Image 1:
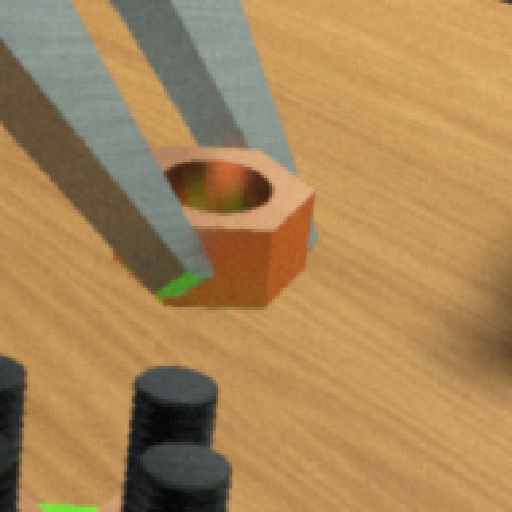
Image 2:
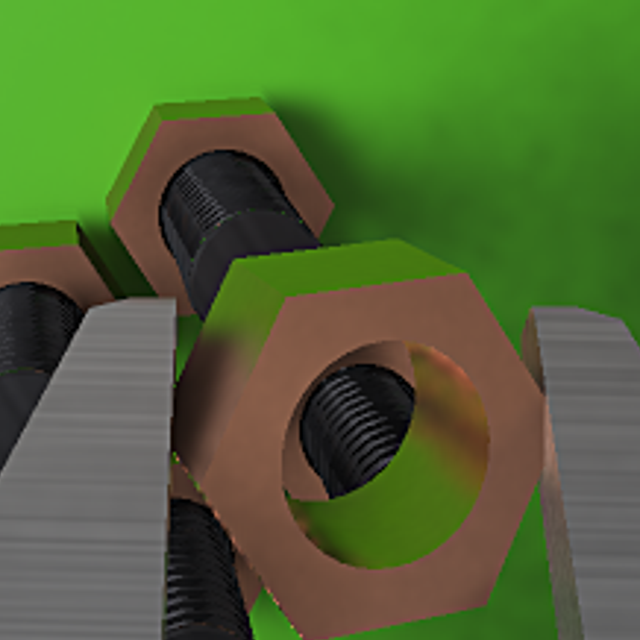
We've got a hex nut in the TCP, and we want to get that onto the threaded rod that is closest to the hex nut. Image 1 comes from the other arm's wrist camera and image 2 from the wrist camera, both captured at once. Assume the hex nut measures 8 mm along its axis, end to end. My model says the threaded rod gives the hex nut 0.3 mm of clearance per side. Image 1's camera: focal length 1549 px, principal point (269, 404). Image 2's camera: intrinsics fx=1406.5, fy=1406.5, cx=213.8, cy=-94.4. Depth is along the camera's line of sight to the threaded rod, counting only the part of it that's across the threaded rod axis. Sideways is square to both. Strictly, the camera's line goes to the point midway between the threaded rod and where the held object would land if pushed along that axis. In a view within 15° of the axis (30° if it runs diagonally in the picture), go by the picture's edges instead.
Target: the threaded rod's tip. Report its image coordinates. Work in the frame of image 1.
(185, 463)
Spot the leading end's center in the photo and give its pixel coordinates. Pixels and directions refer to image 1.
(209, 265)
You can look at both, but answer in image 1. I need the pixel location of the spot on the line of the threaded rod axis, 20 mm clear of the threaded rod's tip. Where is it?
(207, 280)
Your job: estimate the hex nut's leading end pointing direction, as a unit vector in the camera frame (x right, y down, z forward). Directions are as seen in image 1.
[-0.10, 0.81, 0.57]
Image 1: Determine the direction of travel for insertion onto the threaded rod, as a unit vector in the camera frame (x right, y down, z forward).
[-0.13, 0.90, 0.43]
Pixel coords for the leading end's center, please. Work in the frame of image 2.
(323, 398)
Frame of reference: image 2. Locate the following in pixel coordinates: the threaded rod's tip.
(259, 281)
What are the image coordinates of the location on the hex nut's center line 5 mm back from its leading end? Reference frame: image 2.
(359, 429)
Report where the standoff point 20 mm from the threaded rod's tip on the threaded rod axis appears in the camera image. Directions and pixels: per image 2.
(318, 387)
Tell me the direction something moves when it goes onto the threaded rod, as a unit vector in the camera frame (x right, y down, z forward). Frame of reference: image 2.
[-0.13, -0.02, 0.99]
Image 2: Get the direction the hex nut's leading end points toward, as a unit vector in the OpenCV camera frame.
[-0.28, 0.03, 0.96]
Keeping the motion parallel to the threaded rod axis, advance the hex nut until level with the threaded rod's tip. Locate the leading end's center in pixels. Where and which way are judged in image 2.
(259, 281)
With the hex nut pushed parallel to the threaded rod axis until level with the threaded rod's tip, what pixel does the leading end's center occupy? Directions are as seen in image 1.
(185, 463)
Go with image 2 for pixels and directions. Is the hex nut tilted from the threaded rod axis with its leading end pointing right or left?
left
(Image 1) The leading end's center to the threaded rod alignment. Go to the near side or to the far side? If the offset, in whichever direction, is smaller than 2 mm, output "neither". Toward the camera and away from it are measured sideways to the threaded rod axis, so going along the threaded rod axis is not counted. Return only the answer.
neither
